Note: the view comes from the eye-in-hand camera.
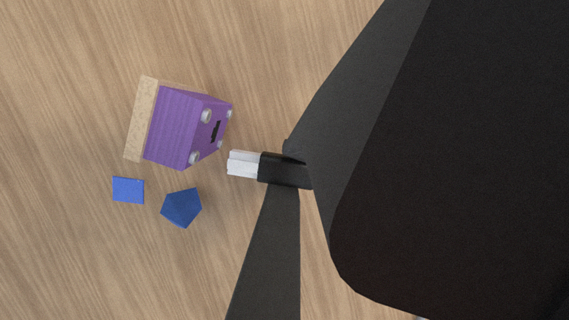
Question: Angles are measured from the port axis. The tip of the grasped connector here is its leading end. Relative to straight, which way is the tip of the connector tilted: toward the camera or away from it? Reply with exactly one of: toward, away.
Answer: away
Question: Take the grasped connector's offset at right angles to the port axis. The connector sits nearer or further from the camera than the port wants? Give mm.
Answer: Nearer, 4.4 mm.
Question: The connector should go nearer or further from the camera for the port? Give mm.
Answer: Further, 4.4 mm.
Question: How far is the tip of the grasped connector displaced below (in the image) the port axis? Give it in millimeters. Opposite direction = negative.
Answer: 11.5
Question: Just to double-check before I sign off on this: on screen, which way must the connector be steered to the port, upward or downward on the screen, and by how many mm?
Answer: Upward, 11.5 mm
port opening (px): (215, 131)
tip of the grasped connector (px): (230, 161)
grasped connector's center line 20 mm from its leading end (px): (269, 167)
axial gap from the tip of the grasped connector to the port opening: 12.6 mm
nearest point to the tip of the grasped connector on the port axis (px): (239, 140)
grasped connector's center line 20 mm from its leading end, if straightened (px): (267, 174)
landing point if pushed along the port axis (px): (205, 152)
